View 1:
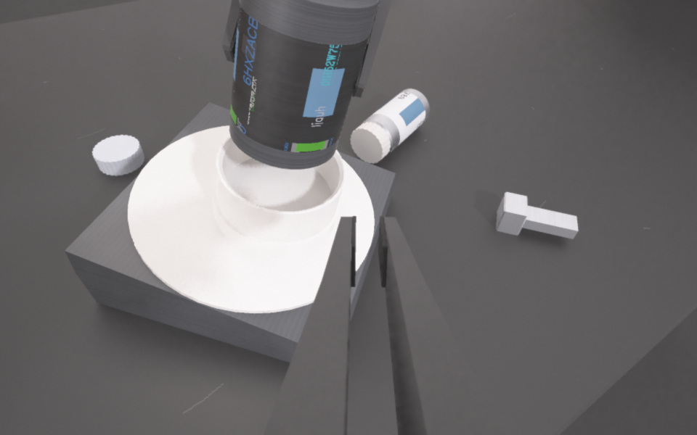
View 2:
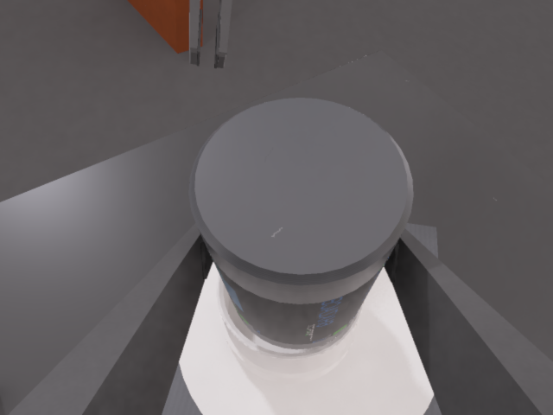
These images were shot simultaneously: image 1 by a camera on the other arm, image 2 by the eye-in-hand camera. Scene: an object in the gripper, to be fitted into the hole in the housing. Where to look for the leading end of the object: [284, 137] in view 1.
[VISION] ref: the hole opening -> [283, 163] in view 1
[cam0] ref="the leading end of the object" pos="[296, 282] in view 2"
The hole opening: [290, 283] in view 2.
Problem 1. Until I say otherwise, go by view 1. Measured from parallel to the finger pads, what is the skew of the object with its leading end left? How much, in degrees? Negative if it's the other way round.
1
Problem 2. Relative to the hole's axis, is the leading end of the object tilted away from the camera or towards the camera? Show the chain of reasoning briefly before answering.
If it were straight, the object would be seen about 49° from end-on
It's seen about 55° from end-on
Its tail end leans 55 - 49 = 6° away from the camera, so its leading end points towards the camera
=> towards
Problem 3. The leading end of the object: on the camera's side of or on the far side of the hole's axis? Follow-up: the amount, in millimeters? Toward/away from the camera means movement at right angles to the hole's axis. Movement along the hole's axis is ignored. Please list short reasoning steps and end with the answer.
View 1: leading end at [284, 137], hole at [283, 163]
View 2: leading end at [296, 282], hole at [290, 283]
Let g be the gap along the axis, d the offset away from view 1's camera, and s the offset to the right in view 1
s ≈ -1.7 mm
In view 1 it looks 14.8 mm out along the axis: 0.72 g + 0.69 d = 14.8
In view 2 it looks 0.4 mm out along the axis: 0.43 g - 0.89 d - 0.15 s = 0.4
Solving: g = 14.2 mm, d = 6.7 mm
=> far side, 6.7 mm
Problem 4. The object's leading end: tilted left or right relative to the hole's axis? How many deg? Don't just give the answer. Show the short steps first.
Leading end at [284, 137]
50 mm back along its center line: [299, 54]
If it were straight, that would be at [295, 58]
The difference has a component of 3.4 px right
At about 2.09 px/mm, that's 3.4 / 2.09 = 1.6 mm
Its tail end leans asin(1.6 / 50) = 2° that way, so its leading end points left
=> left, 2 degrees
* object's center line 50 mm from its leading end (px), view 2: [298, 235]
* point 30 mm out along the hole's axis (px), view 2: [291, 253]
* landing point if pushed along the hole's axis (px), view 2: [295, 294]
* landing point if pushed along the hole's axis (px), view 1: [281, 155]
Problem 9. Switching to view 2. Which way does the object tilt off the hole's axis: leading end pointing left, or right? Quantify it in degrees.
right, 1 degree
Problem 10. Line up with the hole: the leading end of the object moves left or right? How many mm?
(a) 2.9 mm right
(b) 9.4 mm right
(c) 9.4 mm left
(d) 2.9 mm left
d
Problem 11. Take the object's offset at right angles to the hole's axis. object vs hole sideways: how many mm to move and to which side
2.9 mm, left
